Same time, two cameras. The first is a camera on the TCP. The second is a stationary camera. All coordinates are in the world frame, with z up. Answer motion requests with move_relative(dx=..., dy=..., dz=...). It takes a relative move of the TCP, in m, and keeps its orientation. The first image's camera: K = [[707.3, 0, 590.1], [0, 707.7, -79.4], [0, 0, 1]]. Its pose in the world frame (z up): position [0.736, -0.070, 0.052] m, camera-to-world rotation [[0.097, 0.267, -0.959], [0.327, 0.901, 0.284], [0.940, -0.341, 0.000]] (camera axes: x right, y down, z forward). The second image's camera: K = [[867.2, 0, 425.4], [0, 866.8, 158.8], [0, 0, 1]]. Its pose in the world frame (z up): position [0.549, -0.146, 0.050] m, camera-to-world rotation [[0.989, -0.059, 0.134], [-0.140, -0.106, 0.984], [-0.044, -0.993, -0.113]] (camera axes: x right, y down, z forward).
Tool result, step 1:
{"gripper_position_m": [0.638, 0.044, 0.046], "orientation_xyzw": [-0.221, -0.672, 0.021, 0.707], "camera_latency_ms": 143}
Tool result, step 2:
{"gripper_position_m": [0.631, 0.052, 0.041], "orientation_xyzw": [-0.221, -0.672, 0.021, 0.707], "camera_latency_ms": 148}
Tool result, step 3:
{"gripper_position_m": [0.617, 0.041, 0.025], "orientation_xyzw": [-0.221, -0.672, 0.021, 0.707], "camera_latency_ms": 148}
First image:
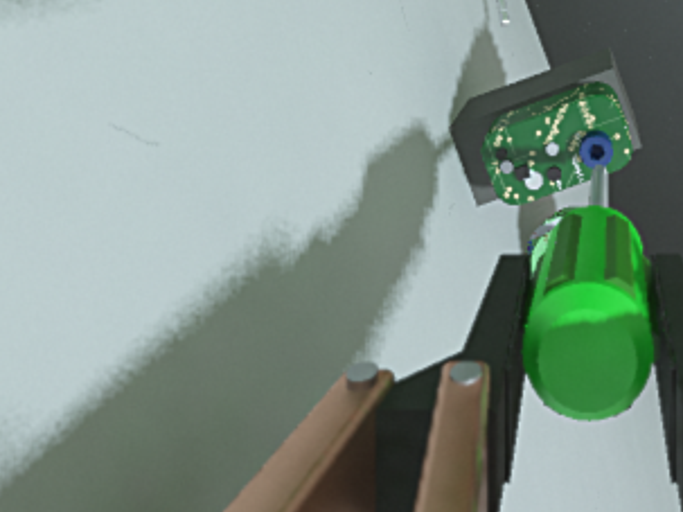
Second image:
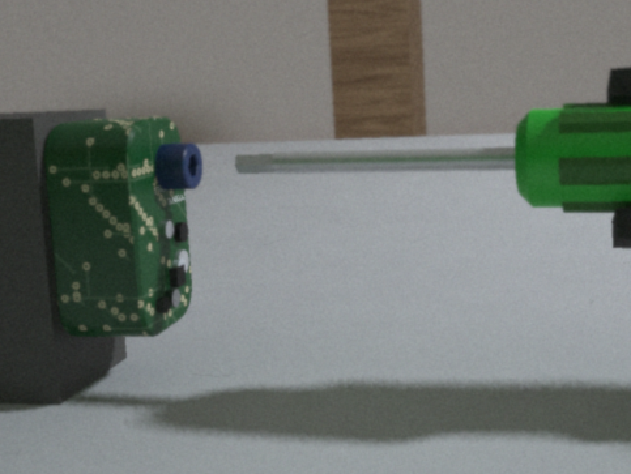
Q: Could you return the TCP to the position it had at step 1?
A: move_relative(dx=0.021, dy=0.003, dz=0.021)
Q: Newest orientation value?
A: [-0.221, -0.672, 0.021, 0.707]
